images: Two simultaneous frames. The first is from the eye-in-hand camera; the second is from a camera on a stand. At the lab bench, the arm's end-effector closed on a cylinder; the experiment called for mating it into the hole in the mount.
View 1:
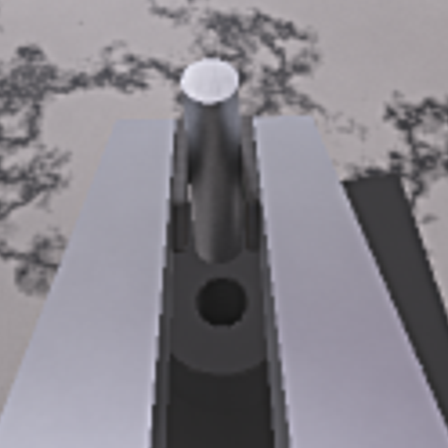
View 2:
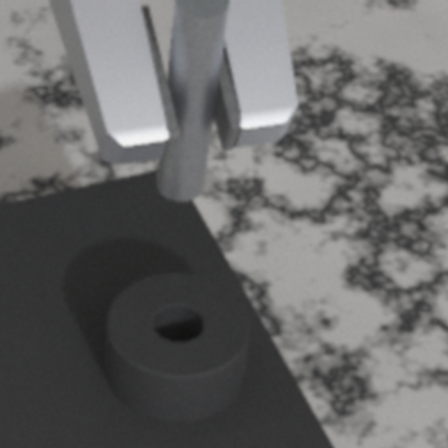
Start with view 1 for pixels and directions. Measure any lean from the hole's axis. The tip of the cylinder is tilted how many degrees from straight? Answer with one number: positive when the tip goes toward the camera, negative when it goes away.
+2.3°

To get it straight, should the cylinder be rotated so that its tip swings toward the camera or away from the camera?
Away from the camera

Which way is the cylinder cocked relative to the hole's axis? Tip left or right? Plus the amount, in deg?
0.9° right

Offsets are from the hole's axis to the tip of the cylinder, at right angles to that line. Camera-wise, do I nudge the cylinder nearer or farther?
farther
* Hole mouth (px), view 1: (221, 301)
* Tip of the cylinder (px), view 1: (219, 240)
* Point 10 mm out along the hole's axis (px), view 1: (220, 261)
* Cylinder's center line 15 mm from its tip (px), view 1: (214, 162)
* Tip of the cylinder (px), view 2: (180, 184)
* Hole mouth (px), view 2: (178, 322)
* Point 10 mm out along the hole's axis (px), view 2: (183, 272)
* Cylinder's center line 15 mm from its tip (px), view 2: (191, 94)
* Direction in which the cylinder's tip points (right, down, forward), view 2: [-0.04, 0.55, 0.84]
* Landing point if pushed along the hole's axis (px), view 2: (170, 300)
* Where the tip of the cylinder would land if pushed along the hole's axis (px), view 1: (222, 333)

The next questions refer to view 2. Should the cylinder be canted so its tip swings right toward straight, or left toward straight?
Right

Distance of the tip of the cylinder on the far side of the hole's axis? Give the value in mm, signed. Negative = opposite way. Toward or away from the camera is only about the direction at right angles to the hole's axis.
+4.4
